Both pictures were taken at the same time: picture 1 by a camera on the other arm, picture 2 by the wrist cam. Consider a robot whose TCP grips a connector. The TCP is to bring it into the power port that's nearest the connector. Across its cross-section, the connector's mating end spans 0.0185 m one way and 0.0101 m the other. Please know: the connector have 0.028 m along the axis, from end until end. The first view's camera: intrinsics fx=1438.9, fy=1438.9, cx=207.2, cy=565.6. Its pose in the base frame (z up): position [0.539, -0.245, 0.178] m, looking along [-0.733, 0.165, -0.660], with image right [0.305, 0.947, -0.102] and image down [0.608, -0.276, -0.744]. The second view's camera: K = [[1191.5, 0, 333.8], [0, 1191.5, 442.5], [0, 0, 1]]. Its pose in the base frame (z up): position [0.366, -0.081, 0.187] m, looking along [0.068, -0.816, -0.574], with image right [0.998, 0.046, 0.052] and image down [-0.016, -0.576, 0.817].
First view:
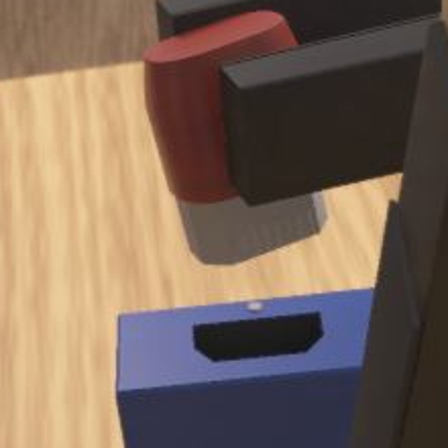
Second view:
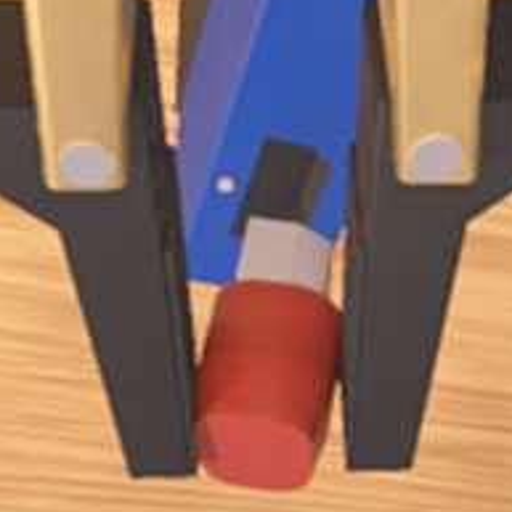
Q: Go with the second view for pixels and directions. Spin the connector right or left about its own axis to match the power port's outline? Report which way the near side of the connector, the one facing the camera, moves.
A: right

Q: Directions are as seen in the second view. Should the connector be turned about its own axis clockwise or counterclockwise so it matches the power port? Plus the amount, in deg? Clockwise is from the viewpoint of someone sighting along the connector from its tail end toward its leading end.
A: 17° clockwise

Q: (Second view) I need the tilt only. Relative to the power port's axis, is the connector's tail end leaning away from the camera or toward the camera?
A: away

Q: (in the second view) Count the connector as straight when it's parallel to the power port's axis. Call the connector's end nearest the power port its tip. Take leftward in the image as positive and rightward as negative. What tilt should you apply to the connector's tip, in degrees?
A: 11°

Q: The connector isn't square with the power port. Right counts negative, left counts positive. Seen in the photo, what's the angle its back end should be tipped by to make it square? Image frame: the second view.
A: -11°

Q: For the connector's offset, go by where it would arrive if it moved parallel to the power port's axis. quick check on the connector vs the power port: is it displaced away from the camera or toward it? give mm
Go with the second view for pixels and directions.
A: toward the camera, 2 mm

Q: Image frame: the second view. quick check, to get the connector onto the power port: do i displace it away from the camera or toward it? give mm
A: away from the camera, 2 mm
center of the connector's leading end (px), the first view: [264, 240]
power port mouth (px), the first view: [258, 337]
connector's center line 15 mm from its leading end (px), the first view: [237, 132]
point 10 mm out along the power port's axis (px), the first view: [252, 276]
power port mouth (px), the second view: [282, 195]
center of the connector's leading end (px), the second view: [292, 268]
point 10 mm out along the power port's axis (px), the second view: [284, 248]
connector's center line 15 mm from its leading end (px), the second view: [272, 365]
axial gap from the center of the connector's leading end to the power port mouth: 15 mm
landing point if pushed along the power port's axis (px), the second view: [288, 185]
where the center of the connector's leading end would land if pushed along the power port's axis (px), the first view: [272, 337]

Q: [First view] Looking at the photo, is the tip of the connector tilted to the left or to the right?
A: To the right.
